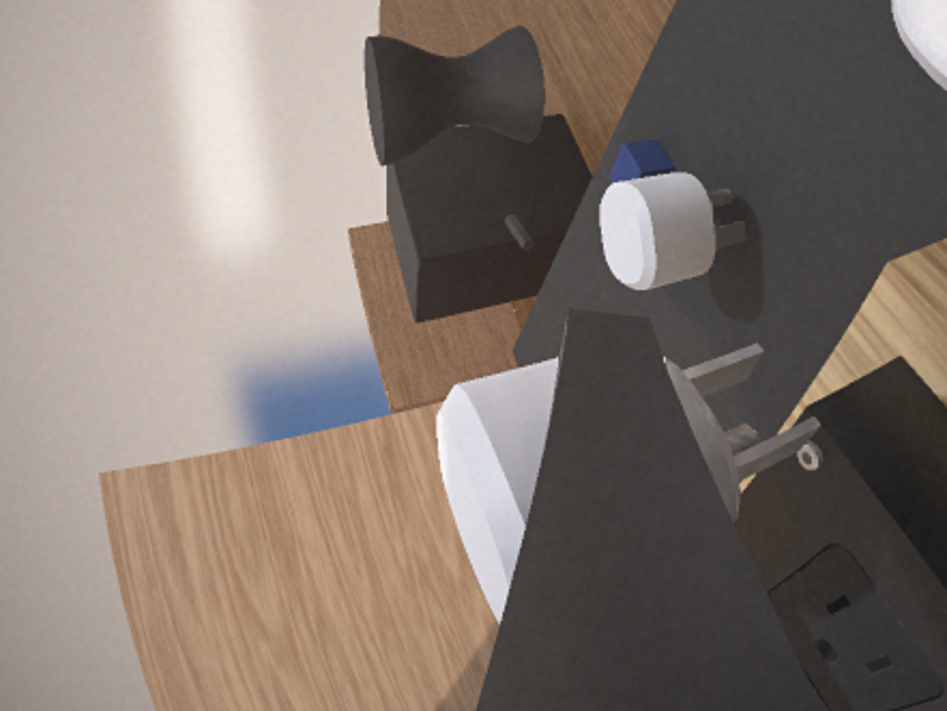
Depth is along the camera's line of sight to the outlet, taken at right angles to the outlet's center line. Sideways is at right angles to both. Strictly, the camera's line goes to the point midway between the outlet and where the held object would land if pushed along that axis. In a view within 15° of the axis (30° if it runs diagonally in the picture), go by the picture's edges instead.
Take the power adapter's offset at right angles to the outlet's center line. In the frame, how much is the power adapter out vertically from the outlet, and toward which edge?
37 mm, toward the top edge
